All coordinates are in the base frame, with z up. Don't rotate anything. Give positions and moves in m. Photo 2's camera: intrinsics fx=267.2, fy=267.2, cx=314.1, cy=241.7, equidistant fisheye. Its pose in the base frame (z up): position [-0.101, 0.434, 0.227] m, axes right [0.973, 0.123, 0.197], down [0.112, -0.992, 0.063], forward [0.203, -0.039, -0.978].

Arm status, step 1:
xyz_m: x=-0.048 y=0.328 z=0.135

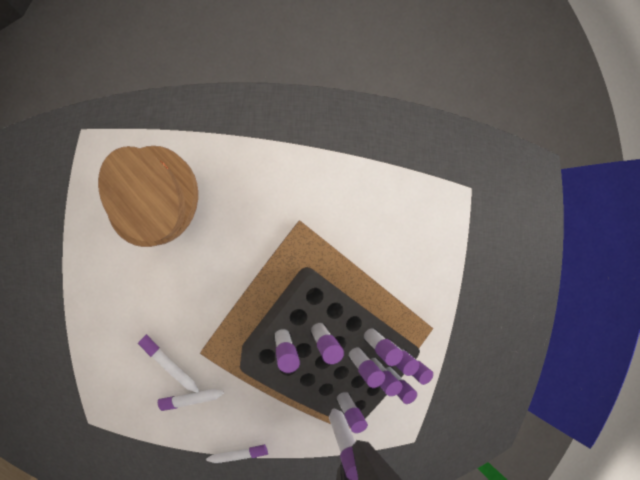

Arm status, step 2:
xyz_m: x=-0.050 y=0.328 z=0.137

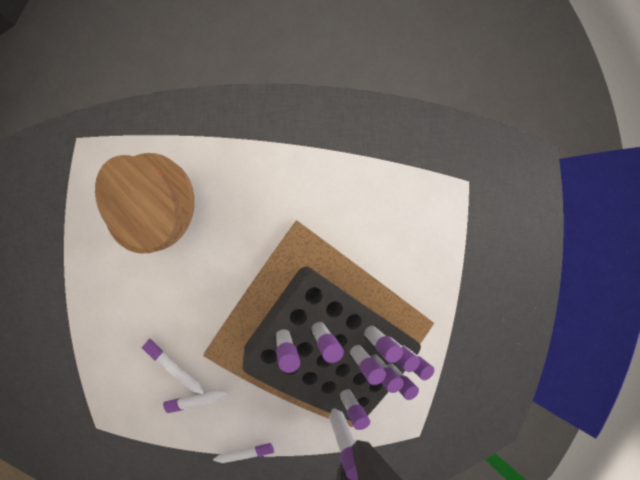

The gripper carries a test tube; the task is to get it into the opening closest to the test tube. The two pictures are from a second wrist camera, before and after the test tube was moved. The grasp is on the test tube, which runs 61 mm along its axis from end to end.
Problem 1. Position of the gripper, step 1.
x=-0.048 y=0.328 z=0.135
